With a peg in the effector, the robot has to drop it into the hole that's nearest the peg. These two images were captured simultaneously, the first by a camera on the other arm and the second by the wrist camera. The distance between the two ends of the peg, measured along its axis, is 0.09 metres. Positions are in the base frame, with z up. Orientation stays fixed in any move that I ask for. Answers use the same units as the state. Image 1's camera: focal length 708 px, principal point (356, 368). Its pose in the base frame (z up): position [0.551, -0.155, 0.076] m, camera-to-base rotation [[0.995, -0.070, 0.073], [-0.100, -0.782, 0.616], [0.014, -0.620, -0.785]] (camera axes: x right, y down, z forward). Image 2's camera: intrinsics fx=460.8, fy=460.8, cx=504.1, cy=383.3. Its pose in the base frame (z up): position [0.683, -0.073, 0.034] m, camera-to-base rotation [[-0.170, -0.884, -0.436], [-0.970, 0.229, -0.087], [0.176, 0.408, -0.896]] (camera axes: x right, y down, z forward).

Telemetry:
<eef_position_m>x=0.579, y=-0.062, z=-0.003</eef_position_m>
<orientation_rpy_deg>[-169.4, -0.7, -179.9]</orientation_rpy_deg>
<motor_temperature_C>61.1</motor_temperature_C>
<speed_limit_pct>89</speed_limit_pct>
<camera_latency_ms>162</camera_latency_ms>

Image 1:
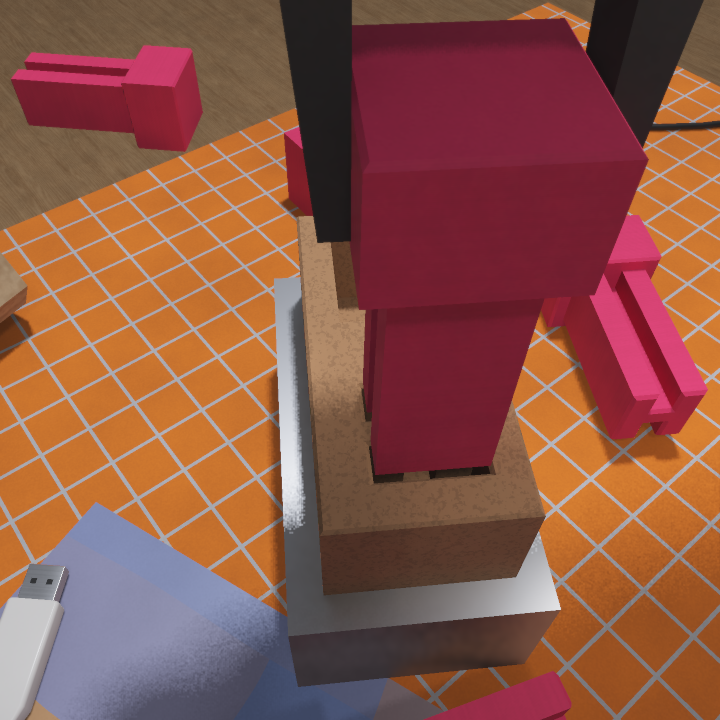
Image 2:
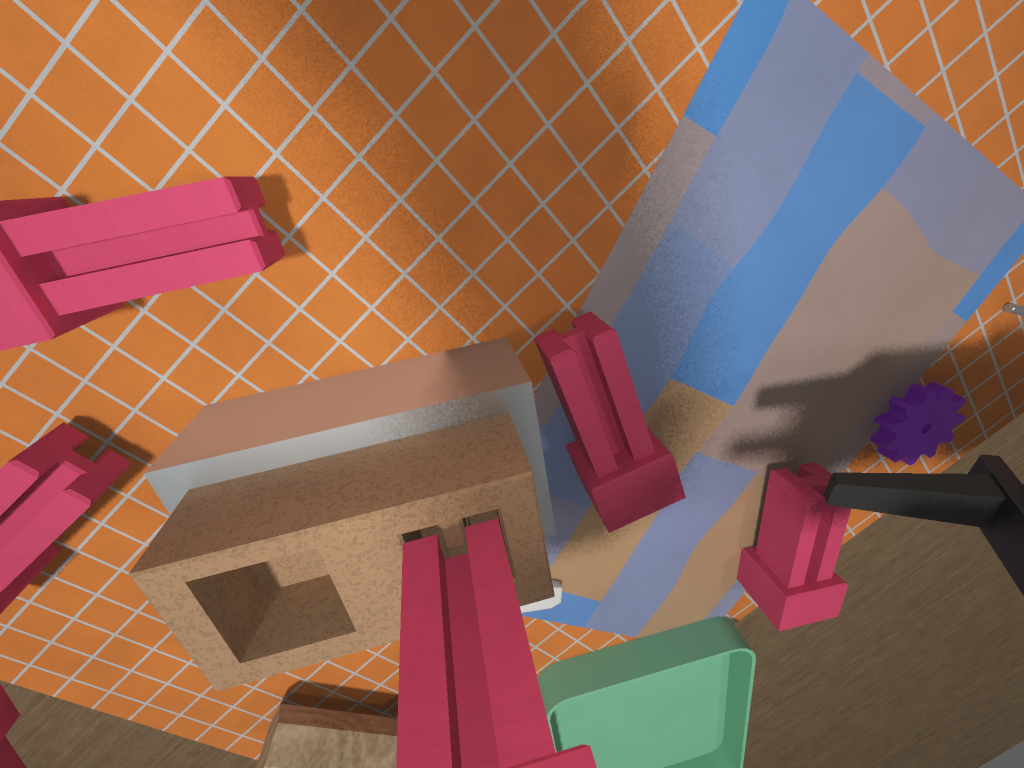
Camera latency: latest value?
162 ms
